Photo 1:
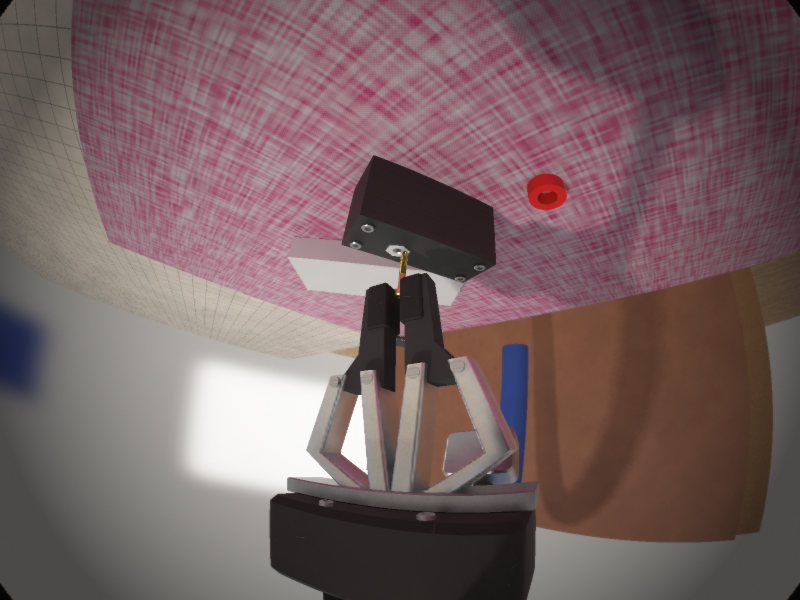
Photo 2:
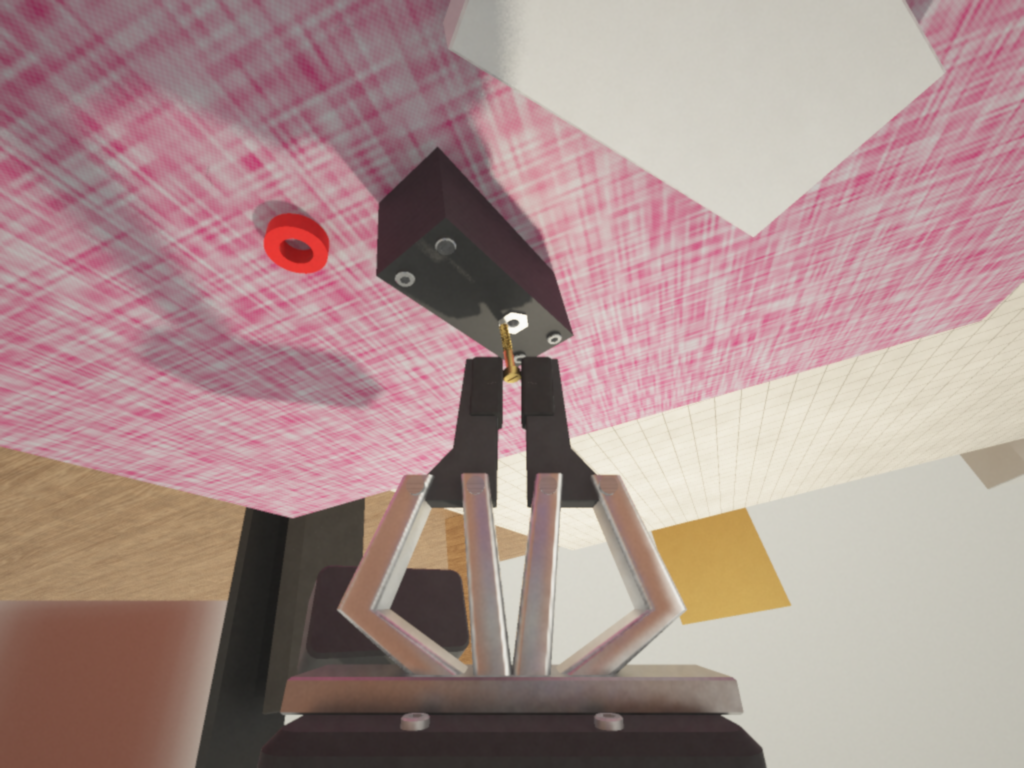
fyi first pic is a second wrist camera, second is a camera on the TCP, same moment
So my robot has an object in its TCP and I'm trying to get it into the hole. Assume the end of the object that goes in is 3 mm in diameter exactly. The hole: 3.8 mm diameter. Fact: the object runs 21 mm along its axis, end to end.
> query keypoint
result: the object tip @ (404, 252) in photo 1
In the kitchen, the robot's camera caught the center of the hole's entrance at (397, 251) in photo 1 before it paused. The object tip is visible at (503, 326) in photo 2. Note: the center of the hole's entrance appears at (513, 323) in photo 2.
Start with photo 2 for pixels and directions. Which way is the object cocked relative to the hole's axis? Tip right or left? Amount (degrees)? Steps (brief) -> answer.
Tip at (503, 326)
20 mm back along its center line: (512, 376)
If it were straight, that would be at (513, 375)
The difference has a component of 1.1 px left
At about 3.26 px/mm, that's 1.1 / 3.26 = 0.3 mm
Its back end leans asin(0.3 / 20) = 1° that way, so its tip points right
Final answer: right, 1 deg
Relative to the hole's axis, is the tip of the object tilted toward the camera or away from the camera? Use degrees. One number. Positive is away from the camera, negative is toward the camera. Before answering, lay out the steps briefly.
Tip at (503, 326)
20 mm back along its center line: (512, 376)
If it were straight, that would be at (513, 375)
The difference has a component of 0.2 px away from the camera
At about 1.79 px/mm, that's 0.2 / 1.79 = 0.1 mm
Its back end leans asin(0.1 / 20) = 0° that way
Final answer: 0
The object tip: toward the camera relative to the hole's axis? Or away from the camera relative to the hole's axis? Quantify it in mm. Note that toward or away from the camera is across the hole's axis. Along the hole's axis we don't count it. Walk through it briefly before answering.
Photo 2: tip at (503, 326), hole at (513, 323)
Photo 1: tip at (404, 252), hole at (397, 251)
Let g be the gap along the axis, d the offset away from photo 2's camera, and s the offset to the right in photo 2
s ≈ -3.3 mm
In photo 2 it looks 0.2 mm out along the axis: 0.76 g + 0.65 d + 0.01 s = 0.2
In photo 1 it looks 0.3 mm out along the axis: 0.87 g - 0.38 d + 0.31 s = 0.3
Solving: g = 1.1 mm, d = -0.9 mm
Final answer: toward, 0.9 mm
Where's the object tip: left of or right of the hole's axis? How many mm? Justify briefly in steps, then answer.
Tip at (503, 326), hole at (513, 323)
Gap along the axis ≈ 1.1 mm
Pushed straight in, it lands at (503, 323)
Its miss has a component of 9.8 px left
Scale that way ≈ 2.98 px/mm
Offset = 9.8 / 2.98 = 3.3 mm
Final answer: left, 3.3 mm
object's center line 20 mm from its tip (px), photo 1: (400, 294)
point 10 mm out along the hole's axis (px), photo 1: (395, 271)
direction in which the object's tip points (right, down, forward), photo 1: [0.10, -0.93, 0.36]
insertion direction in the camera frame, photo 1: [0.11, -0.93, 0.35]
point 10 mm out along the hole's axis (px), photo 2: (518, 346)
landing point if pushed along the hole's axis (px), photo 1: (404, 250)
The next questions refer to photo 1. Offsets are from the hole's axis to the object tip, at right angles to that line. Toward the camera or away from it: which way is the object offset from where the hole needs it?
Toward
